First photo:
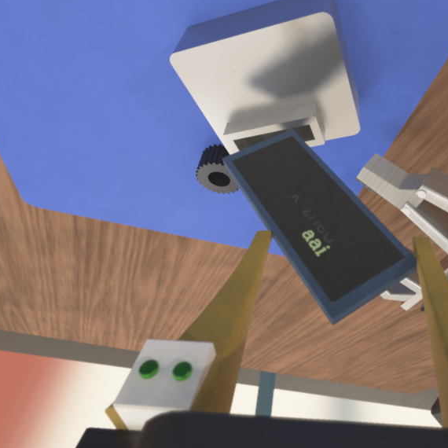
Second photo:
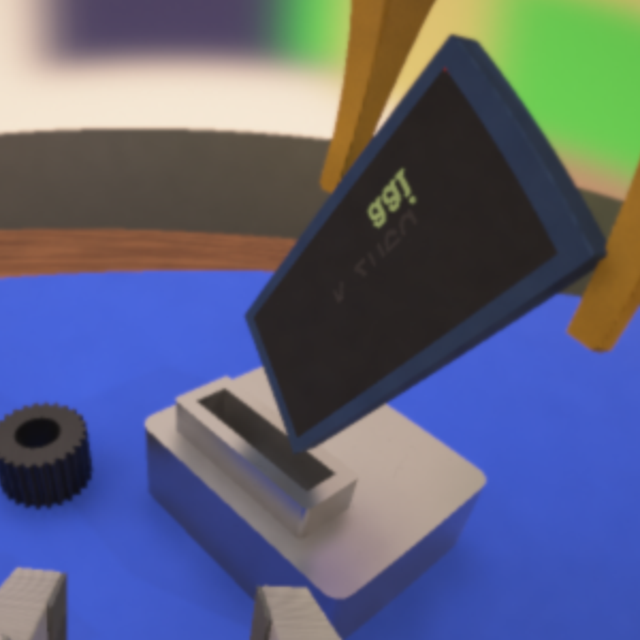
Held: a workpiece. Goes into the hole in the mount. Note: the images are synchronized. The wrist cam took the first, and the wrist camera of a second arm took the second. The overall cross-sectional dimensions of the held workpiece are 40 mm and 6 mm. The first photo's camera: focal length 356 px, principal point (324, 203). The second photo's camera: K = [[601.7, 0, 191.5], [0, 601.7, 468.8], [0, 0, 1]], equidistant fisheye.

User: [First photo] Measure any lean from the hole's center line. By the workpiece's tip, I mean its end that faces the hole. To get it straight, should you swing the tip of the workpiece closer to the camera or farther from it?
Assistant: closer

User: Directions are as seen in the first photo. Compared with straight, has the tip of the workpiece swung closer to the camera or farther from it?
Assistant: farther

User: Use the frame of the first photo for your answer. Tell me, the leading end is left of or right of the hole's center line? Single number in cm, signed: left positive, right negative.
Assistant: +0.68

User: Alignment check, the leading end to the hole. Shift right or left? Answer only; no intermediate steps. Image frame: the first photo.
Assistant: right

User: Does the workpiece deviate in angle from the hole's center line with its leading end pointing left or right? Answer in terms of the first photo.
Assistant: left

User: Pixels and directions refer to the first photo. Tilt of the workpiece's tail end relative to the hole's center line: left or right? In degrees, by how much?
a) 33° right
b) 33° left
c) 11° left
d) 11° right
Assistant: a

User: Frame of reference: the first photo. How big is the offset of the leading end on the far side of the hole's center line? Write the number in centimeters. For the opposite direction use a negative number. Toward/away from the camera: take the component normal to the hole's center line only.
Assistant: -0.44

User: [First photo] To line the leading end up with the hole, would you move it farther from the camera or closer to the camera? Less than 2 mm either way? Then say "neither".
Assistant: farther

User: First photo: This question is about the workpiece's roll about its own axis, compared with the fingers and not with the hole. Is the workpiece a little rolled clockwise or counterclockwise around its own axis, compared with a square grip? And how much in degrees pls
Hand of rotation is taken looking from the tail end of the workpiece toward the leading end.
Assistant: 0°

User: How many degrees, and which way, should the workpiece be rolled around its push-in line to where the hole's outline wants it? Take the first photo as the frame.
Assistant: 15° counterclockwise.
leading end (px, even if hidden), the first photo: (259, 147)
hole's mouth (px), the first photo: (273, 139)
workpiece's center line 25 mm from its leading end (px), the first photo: (282, 175)
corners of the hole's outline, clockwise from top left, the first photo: (232, 140), (309, 124), (315, 139), (241, 154)
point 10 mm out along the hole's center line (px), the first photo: (271, 152)
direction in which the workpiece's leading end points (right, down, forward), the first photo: [-0.54, -0.63, 0.55]
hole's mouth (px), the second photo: (262, 435)
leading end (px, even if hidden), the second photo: (277, 380)
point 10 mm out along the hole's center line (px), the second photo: (266, 405)
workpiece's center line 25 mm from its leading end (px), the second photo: (318, 341)
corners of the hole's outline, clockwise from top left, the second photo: (195, 400), (225, 387), (336, 473), (307, 492)
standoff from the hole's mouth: 1.27 cm
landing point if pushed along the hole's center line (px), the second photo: (273, 418)
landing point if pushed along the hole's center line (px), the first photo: (262, 131)
